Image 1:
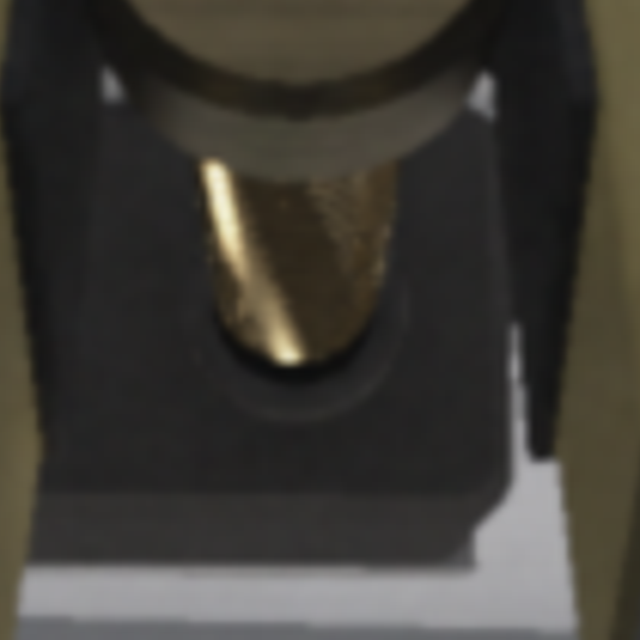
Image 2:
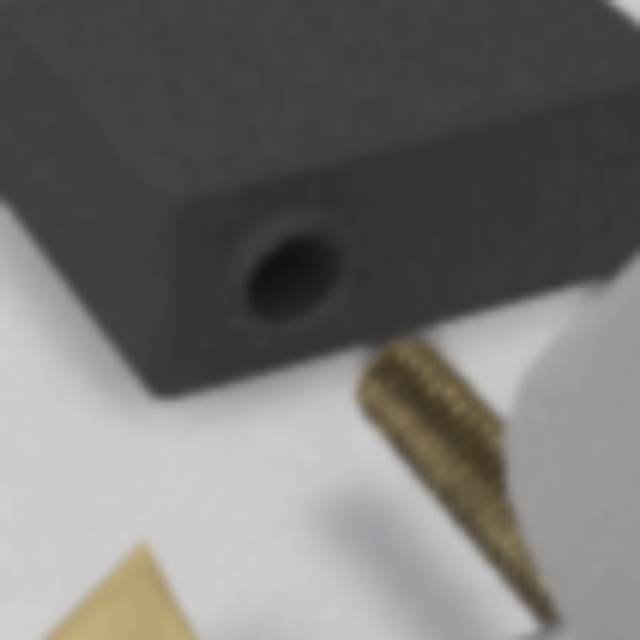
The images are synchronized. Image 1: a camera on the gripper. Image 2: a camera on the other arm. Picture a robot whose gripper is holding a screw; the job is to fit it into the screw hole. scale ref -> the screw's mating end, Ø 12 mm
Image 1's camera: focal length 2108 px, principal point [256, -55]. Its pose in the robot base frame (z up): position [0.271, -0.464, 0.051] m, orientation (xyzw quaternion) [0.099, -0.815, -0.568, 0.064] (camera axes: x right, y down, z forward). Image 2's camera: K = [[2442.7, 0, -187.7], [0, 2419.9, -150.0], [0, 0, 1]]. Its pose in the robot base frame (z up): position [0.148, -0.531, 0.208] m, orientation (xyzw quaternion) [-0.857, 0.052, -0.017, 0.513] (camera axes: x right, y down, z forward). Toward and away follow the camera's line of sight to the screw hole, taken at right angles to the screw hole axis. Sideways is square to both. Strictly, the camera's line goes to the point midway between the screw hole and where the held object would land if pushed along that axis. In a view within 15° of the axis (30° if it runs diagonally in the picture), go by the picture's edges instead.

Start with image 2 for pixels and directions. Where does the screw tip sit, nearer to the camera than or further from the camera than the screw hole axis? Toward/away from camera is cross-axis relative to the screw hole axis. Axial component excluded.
Nearer

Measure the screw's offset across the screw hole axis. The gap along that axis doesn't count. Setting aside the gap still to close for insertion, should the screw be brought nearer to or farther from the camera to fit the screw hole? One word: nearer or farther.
farther

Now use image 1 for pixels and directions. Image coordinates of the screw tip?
[296, 279]

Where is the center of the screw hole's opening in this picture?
[294, 301]

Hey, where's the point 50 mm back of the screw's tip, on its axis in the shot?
[297, 48]

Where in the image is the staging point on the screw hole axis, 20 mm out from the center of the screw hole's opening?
[293, 248]

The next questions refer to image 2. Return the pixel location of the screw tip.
[396, 376]

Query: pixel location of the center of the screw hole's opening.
[298, 284]

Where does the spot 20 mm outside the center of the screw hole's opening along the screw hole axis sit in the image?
[388, 384]

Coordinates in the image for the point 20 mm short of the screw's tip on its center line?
[498, 493]

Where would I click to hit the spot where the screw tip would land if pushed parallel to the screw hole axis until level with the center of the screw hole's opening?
[299, 268]

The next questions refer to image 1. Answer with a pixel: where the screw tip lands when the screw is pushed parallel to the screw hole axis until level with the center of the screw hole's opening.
[296, 332]

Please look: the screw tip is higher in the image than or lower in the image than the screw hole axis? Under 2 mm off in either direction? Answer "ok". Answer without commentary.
Lower
